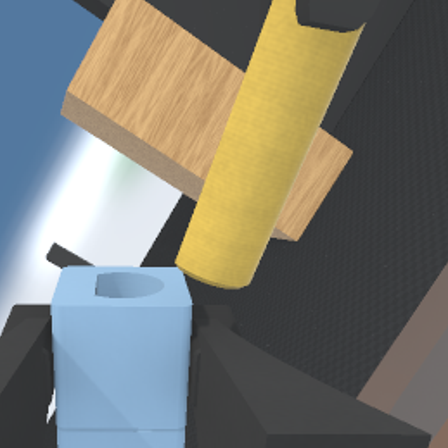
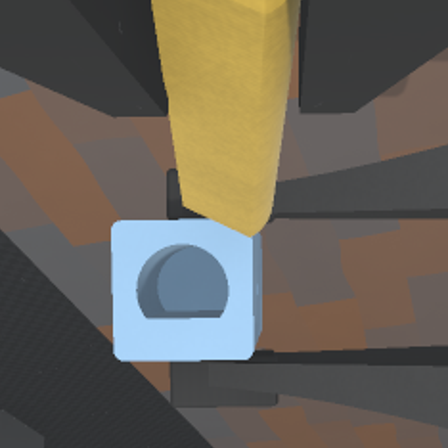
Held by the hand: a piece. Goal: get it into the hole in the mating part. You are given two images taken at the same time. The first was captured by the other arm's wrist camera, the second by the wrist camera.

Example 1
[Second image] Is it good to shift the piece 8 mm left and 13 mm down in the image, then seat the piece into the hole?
No. Tilt the piece's back end 4 deg left and 17 deg down in the image, pivoting on its tip. Roll it 27 deg counterclockwise, as seen from its back end. Then make that move, and guide it straight in.
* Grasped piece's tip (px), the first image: (207, 271)
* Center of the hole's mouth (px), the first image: (121, 284)
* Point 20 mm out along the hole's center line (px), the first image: (122, 163)
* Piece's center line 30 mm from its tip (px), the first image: (288, 70)
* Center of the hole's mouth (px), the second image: (182, 290)
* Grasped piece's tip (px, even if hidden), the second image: (227, 202)
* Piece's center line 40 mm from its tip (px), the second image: (226, 60)
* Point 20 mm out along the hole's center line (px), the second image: (163, 295)
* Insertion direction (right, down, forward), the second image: [0.03, -0.06, 1.00]
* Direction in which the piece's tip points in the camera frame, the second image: [-0.04, 0.24, 0.97]
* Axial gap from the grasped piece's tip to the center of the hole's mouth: 5 mm
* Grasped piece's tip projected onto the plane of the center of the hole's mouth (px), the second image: (230, 204)
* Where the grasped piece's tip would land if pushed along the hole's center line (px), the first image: (205, 299)
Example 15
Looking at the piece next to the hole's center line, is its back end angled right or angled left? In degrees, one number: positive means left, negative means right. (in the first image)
-17
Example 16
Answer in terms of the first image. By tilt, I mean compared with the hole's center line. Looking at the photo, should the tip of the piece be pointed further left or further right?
It should be pointed further right.
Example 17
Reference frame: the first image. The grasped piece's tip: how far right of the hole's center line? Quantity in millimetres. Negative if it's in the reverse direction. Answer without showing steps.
14
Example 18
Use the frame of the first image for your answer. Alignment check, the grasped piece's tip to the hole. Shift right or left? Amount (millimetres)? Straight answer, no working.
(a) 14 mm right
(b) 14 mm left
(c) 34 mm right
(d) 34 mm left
b
